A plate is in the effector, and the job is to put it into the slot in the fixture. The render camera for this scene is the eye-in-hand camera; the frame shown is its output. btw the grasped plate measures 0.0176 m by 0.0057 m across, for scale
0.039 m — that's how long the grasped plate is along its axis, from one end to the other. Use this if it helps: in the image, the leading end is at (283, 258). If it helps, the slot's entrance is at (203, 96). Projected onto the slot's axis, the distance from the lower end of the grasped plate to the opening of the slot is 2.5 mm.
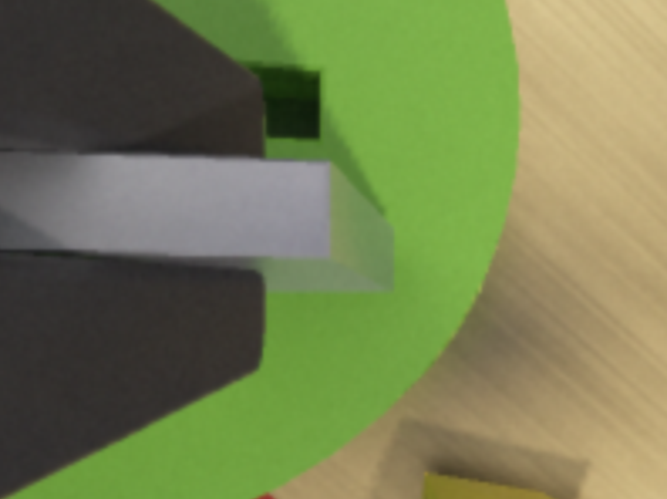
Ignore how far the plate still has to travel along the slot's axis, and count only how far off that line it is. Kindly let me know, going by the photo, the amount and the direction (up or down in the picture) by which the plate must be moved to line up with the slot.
Up, 14 mm
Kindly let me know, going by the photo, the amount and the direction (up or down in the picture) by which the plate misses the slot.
Down, 14 mm
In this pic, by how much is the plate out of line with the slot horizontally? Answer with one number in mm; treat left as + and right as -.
-6 mm
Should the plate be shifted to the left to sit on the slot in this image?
Yes
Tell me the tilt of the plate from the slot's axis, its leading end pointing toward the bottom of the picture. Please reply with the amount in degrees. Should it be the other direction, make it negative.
1
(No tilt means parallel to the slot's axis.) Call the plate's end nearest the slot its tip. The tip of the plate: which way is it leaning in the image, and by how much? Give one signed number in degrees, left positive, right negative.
-2°
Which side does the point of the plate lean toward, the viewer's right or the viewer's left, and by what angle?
The viewer's right, 2°
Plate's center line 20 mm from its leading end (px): (231, 236)
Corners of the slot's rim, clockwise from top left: (82, 51), (320, 70), (318, 139), (80, 125)
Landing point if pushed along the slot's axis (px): (287, 260)
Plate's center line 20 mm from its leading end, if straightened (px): (243, 242)
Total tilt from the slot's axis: 2°
